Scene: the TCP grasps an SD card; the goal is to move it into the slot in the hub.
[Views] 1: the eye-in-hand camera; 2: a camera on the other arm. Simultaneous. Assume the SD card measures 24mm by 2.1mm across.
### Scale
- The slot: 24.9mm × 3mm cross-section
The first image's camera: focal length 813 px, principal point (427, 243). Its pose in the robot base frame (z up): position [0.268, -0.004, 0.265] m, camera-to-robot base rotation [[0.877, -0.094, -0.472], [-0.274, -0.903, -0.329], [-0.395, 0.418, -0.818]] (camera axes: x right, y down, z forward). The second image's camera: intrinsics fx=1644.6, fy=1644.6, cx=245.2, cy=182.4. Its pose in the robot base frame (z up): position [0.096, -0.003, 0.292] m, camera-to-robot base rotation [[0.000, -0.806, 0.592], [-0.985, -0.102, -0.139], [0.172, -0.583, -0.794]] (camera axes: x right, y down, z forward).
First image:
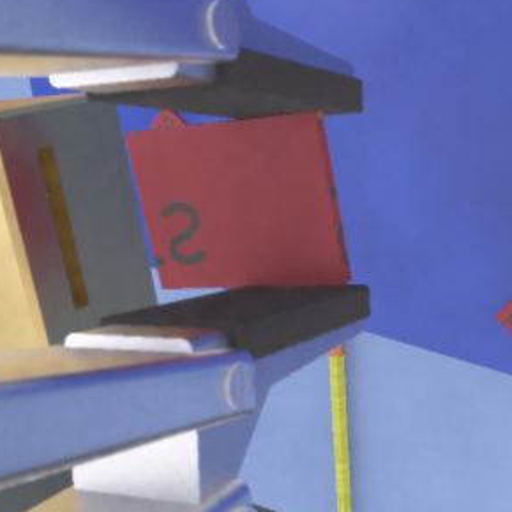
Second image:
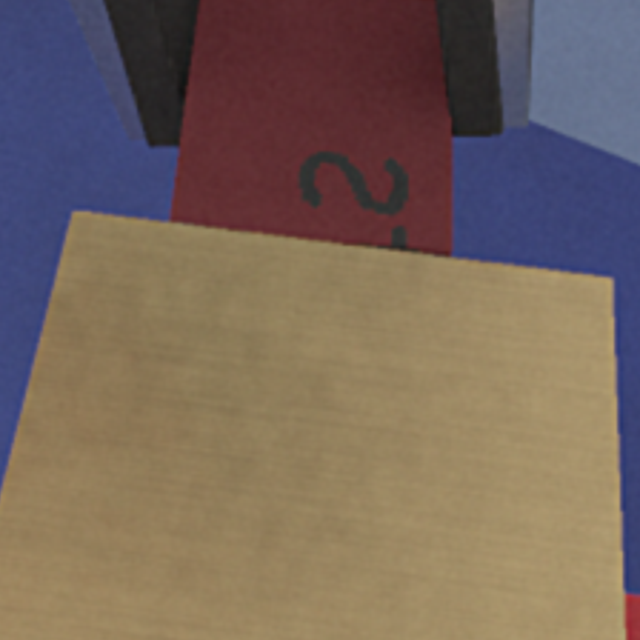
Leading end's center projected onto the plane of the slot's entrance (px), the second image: (296, 348)
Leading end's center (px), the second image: (309, 246)
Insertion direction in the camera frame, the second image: [-0.12, 0.73, -0.67]
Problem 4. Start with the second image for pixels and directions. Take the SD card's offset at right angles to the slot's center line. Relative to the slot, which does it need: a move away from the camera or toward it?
toward
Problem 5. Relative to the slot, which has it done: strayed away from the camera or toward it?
away
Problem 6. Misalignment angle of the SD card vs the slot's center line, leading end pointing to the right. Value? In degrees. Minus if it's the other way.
3
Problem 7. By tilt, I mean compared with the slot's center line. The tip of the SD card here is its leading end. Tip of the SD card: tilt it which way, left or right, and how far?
3° to the left
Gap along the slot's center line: 10.8 mm
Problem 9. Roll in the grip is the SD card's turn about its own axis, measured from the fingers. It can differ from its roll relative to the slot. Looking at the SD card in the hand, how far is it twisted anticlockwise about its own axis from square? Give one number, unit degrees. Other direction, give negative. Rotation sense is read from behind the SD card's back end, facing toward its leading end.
13
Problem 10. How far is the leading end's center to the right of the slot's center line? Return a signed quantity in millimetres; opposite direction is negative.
-0.9
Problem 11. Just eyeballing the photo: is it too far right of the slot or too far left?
It's too far left.
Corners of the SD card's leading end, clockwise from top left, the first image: (123, 134), (132, 131), (169, 285), (160, 289)
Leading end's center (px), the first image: (147, 212)
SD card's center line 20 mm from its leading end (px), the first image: (259, 203)
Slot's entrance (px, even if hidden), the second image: (314, 305)
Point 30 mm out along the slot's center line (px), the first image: (235, 227)
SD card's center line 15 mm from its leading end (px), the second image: (317, 117)
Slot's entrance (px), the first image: (63, 229)
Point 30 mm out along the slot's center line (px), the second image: (345, 42)
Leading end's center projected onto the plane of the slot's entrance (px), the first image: (90, 213)
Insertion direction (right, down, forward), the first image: [-0.94, 0.00, 0.35]
